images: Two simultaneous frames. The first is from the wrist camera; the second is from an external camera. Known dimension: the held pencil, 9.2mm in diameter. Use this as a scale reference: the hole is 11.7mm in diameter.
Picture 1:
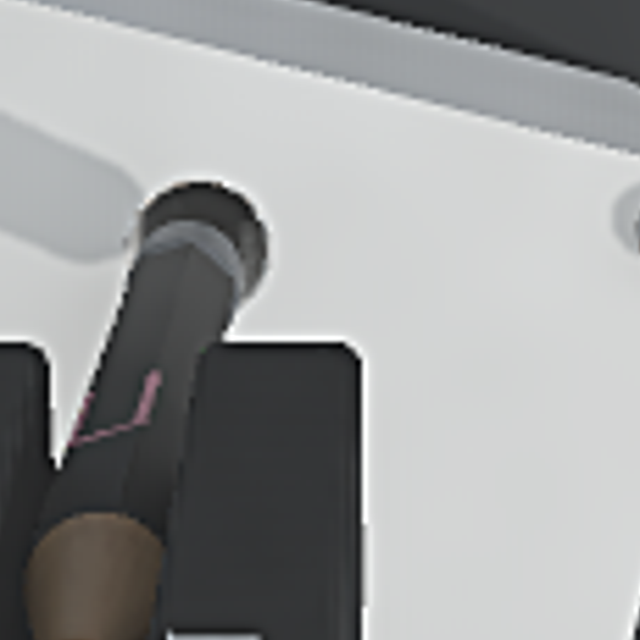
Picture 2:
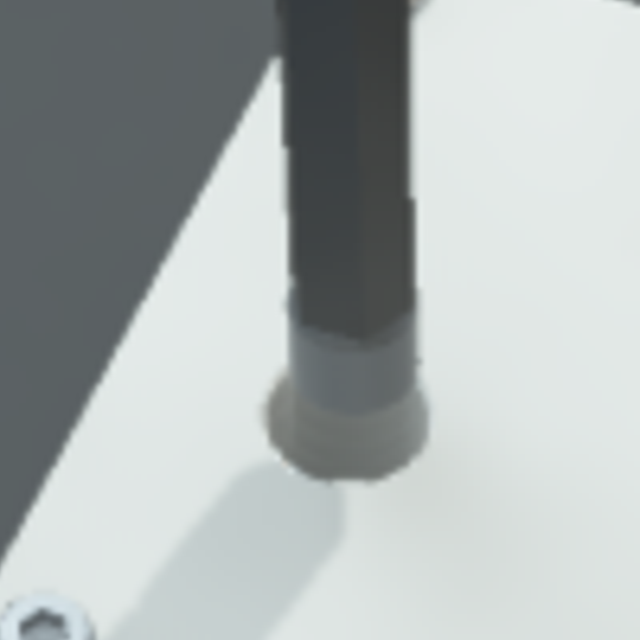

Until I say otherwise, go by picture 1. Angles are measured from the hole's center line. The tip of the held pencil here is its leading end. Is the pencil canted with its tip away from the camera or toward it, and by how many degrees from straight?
Tip away from the camera, 3°

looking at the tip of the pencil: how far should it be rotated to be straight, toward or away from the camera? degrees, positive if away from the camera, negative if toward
-3°
